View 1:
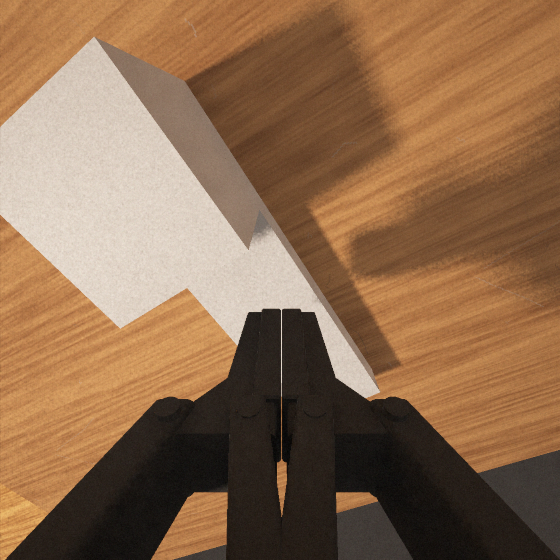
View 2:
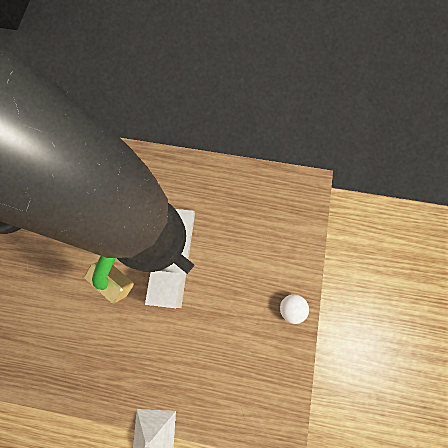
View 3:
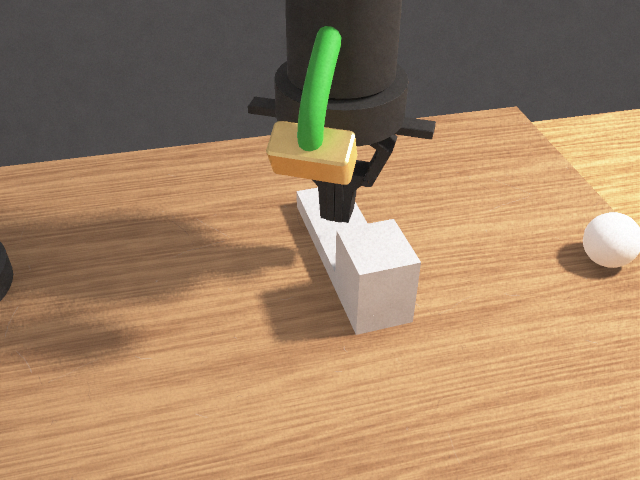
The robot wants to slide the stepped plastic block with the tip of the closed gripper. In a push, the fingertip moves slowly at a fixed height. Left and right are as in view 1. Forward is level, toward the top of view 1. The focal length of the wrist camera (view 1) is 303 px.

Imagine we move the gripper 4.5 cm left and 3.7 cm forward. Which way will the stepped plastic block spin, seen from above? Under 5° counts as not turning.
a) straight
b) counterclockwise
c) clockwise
a

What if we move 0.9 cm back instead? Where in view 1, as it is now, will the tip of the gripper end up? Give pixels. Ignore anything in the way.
(281, 358)

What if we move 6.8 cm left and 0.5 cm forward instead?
(58, 323)

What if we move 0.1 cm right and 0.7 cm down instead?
(283, 323)
